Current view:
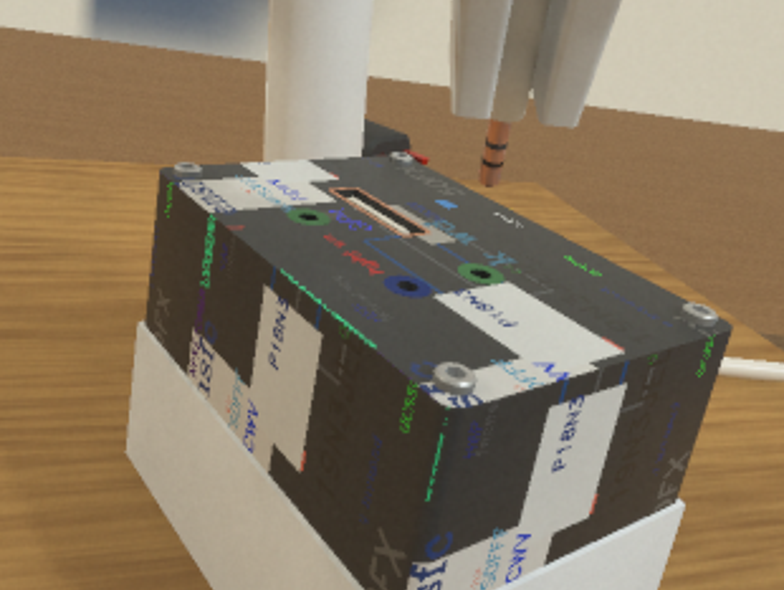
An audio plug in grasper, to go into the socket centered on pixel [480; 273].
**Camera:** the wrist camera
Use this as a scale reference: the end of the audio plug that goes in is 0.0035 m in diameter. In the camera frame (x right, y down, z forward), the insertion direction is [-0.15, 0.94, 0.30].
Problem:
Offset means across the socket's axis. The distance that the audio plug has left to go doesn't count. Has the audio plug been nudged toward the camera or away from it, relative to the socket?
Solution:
Toward it
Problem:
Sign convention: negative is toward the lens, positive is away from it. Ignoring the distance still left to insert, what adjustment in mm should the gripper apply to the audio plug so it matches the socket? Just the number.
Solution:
19
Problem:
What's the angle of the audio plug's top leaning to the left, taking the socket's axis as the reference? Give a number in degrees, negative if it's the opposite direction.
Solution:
1
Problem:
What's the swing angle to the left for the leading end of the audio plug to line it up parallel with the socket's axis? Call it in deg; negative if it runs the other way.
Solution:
1
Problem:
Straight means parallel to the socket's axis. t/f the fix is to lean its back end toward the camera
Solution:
false
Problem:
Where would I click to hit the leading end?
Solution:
[488, 183]
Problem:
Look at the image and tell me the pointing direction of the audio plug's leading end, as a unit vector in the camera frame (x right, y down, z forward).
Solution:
[-0.07, 0.81, 0.58]
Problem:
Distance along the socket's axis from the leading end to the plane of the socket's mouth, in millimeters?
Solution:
24 mm
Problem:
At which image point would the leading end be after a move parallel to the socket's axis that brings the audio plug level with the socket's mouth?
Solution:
[460, 311]
